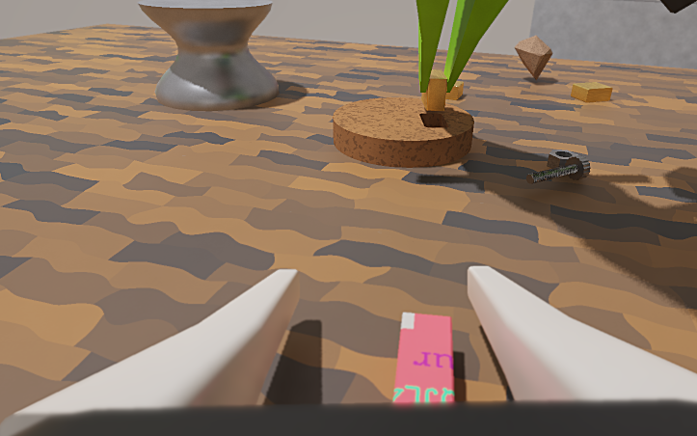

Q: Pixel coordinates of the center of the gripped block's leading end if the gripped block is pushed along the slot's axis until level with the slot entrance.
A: (431, 113)
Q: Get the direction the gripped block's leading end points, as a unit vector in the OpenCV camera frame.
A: [-0.04, 0.89, 0.46]
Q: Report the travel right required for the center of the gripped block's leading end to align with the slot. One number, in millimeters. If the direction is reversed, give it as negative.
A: 1.5
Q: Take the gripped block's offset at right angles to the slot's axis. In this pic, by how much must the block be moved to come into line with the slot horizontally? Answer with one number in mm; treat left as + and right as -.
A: -1.5 mm
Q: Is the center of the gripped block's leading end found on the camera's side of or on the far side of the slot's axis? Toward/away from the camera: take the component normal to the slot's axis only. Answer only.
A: Far side
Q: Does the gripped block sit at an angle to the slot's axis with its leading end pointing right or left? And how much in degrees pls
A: 1° left
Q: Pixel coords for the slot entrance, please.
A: (433, 120)
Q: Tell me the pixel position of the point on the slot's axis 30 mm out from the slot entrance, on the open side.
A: (436, 76)
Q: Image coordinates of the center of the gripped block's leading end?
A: (432, 105)
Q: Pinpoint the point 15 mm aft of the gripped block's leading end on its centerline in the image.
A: (434, 84)
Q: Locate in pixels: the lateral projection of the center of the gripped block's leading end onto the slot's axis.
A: (434, 111)
